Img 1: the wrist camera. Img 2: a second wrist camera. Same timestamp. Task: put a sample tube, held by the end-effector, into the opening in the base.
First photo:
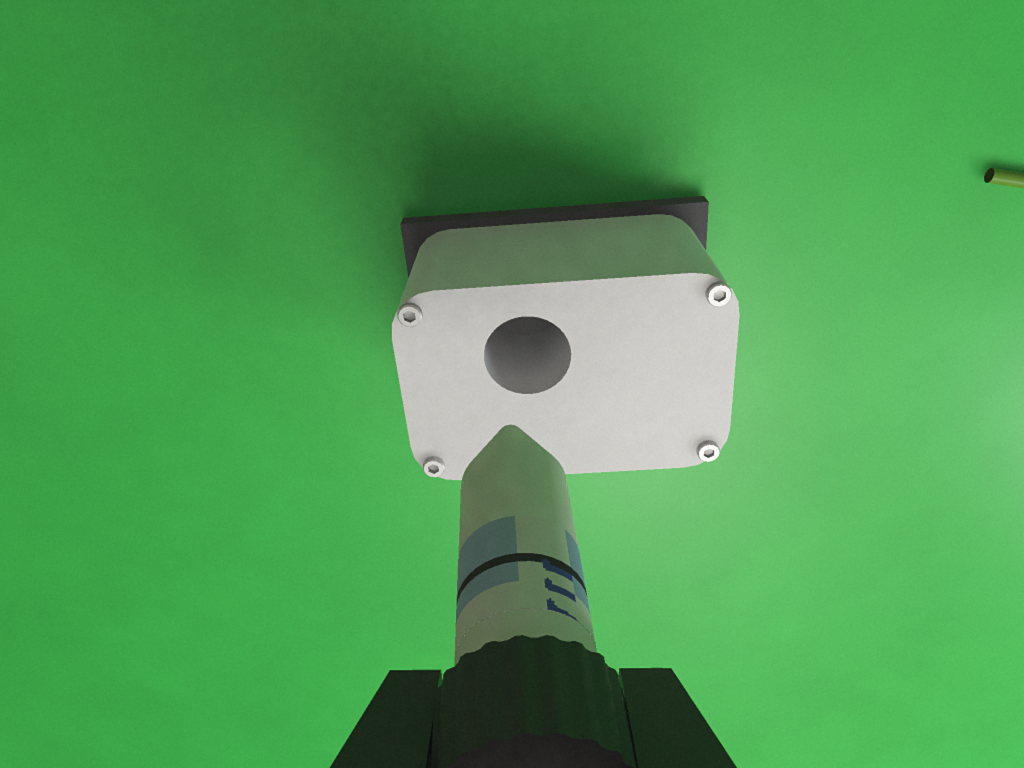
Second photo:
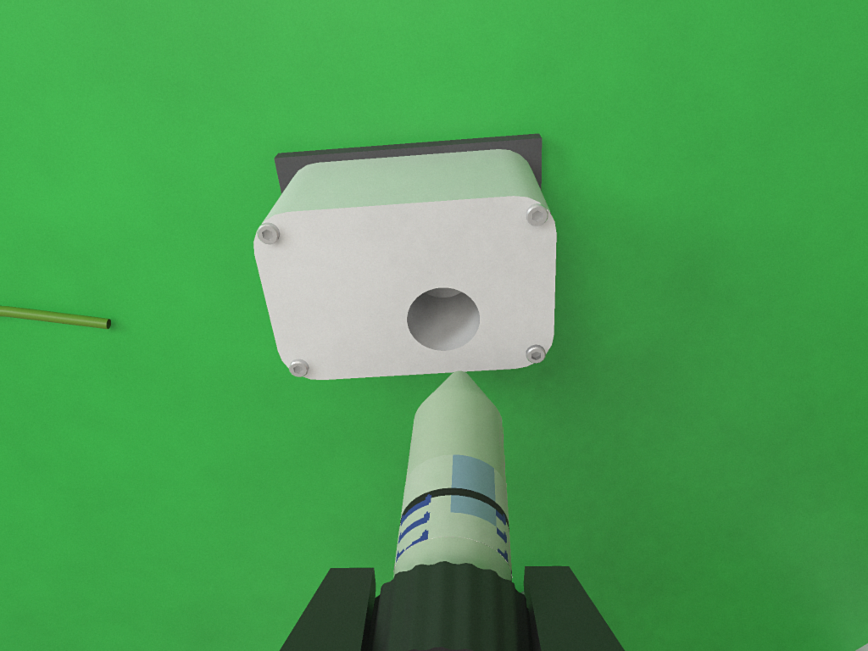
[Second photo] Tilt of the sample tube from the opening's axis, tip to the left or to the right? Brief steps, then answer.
Tip at (459, 379)
50 mm back along its center line: (453, 539)
If it were straight, that would be at (467, 539)
The difference has a component of 13.3 px to the left
At about 5.51 px/mm, that's 13.3 / 5.51 = 2.4 mm
Its rear end leans asin(2.4 / 50) = 3° that way, so its tip points to the right
Answer: Right
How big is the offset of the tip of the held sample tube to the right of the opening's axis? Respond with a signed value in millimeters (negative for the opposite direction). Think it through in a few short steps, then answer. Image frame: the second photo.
Tip at (459, 379), opening at (443, 320)
Gap along the axis ≈ 32.6 mm
Pushed straight in, it lands at (456, 314)
Its miss has a component of 13.3 px to the right
Scale that way ≈ 3.37 px/mm
Offset = 13.3 / 3.37 = 3.9 mm
Answer: 3.9
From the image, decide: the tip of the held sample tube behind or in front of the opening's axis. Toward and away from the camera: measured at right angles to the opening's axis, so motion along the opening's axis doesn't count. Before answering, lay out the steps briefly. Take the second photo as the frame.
The second photo: tip at (459, 379), opening at (443, 320)
The first photo: tip at (510, 434), opening at (527, 356)
Let g be the gap along the axis, d the offset away from the second photo's camera, and s the offset to the right in the second photo
s ≈ 4.0 mm
In the second photo it looks 14.8 mm out along the axis: 0.5 g + 0.87 d - 0.02 s = 14.8
In the first photo it looks 16.4 mm out along the axis: 0.46 g - 0.89 d + 0.01 s = 16.4
Solving: g = 32.5 mm, d = -1.6 mm
Answer: In front
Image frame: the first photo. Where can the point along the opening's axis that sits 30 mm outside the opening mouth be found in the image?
(528, 421)
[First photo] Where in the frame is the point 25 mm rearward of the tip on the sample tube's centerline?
(515, 510)
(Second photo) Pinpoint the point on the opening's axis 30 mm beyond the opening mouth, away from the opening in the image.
(444, 378)
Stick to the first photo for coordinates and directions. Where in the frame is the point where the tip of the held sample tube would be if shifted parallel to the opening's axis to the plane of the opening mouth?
(511, 362)
